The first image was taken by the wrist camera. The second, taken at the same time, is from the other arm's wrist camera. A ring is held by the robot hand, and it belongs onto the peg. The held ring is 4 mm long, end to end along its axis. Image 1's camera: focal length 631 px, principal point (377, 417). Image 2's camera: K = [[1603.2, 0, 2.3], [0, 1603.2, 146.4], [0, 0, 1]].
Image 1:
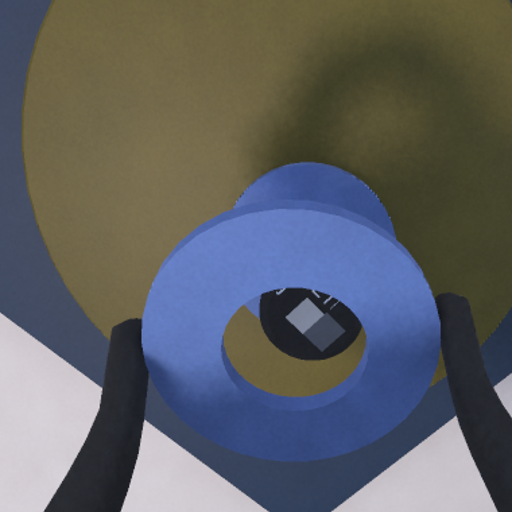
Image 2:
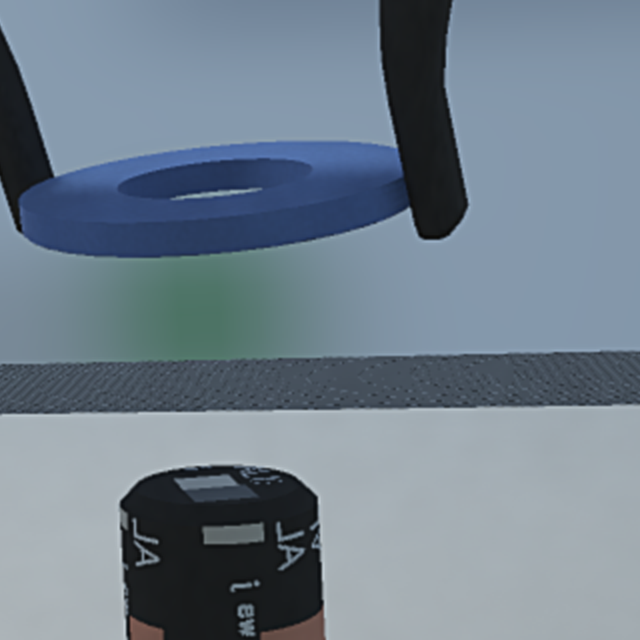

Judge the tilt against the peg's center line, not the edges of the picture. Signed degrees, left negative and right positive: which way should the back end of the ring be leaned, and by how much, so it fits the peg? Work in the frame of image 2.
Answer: +3°

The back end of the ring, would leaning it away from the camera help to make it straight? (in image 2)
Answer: Yes

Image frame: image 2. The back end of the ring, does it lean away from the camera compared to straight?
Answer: No

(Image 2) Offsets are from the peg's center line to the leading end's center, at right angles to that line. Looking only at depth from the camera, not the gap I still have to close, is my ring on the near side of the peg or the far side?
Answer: It's on the far side.

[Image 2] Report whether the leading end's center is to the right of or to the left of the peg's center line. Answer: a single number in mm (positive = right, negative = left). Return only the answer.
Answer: 1.9

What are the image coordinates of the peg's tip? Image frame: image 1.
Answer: (312, 316)

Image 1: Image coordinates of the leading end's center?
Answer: (295, 340)

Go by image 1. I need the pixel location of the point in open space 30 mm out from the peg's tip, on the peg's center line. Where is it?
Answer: (313, 378)

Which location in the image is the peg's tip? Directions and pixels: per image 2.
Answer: (216, 483)

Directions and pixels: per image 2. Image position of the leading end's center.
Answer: (217, 209)

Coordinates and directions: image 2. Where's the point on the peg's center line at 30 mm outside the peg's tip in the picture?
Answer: (203, 236)

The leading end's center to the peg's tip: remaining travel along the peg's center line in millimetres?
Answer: 32.5 mm

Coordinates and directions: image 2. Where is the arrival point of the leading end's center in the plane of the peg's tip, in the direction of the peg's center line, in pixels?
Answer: (231, 466)

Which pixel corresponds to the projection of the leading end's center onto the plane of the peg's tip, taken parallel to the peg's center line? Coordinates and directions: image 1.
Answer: (298, 278)

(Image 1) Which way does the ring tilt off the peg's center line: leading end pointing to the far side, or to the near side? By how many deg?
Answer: Near side, 8°

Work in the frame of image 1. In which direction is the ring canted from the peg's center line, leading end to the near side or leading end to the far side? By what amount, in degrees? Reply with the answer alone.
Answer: Near side, 8°
